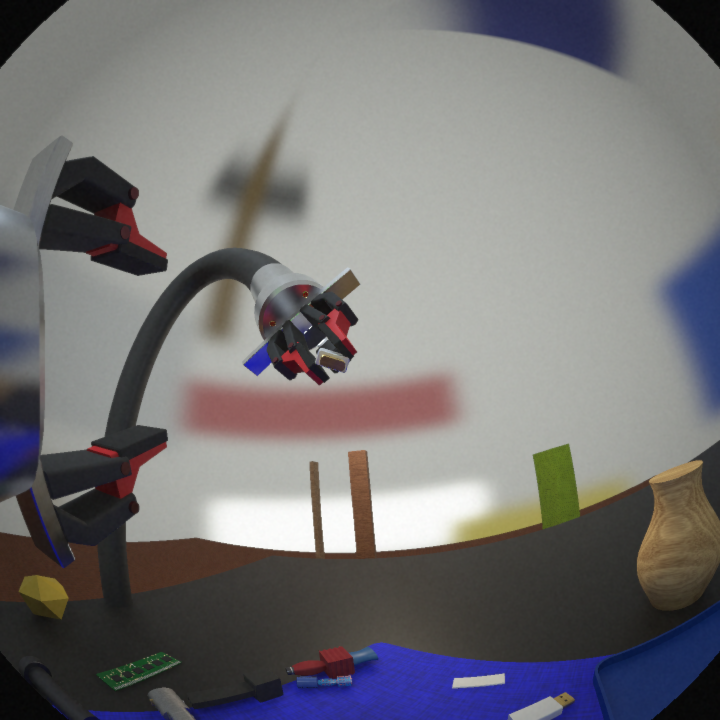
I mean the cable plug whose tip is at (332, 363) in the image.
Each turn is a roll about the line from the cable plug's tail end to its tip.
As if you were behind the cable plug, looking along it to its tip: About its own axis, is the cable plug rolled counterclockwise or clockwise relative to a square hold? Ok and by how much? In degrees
Clockwise, 31 degrees

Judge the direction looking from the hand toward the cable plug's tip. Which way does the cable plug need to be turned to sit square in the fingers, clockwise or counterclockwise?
Counterclockwise

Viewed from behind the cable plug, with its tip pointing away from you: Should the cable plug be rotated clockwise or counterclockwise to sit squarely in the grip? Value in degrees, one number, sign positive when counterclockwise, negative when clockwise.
31

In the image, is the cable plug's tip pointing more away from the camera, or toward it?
Toward

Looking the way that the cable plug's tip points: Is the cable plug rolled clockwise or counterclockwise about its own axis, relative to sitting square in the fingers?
Clockwise
